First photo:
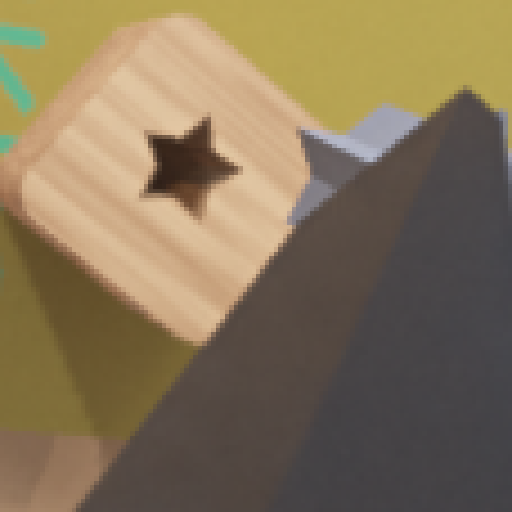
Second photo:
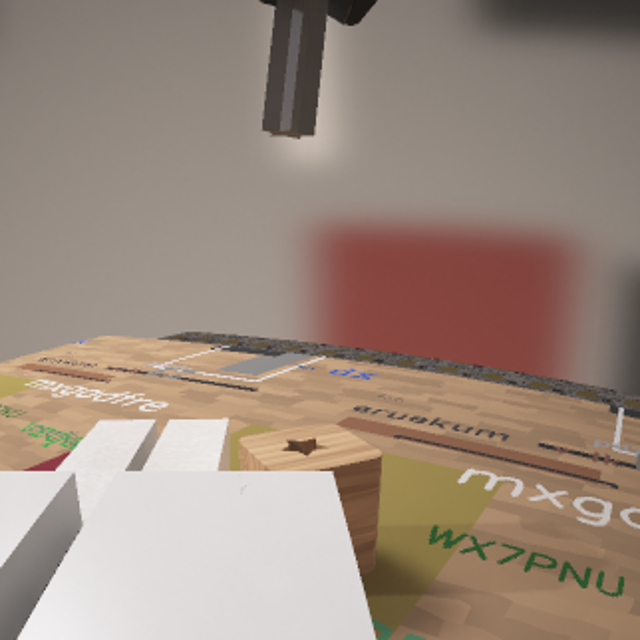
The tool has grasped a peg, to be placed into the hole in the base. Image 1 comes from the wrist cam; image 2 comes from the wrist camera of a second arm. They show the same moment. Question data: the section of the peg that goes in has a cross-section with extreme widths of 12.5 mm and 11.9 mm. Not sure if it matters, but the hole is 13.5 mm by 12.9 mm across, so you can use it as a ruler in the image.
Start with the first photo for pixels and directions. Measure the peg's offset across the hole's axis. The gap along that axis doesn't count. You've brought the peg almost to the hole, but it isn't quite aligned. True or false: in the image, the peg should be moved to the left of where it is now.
False
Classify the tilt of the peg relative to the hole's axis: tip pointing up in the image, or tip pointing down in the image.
Up
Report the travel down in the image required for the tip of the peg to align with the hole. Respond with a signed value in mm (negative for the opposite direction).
+1.7
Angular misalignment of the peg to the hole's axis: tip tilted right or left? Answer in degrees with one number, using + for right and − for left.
-2
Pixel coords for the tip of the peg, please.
(352, 177)
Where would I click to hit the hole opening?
(187, 167)
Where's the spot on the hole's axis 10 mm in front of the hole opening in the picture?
(204, 170)
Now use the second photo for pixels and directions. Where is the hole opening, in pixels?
(303, 446)
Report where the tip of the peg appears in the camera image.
(287, 134)
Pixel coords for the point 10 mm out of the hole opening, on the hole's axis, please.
(303, 410)
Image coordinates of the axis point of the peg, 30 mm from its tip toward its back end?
(299, 23)
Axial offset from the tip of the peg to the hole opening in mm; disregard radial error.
80.8 mm
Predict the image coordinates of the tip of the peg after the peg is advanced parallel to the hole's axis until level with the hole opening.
(294, 448)
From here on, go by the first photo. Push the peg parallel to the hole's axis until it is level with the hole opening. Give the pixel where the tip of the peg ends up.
(169, 154)
